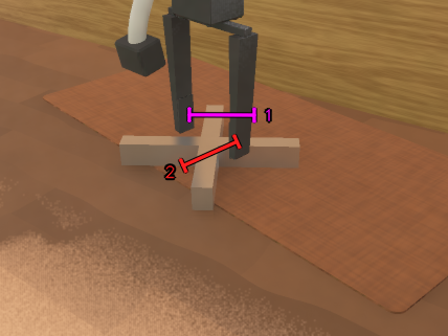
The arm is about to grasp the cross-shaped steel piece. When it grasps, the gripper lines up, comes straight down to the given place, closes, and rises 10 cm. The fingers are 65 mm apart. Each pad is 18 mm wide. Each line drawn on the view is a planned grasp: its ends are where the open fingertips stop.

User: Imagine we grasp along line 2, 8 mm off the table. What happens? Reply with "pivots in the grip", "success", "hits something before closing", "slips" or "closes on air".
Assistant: success
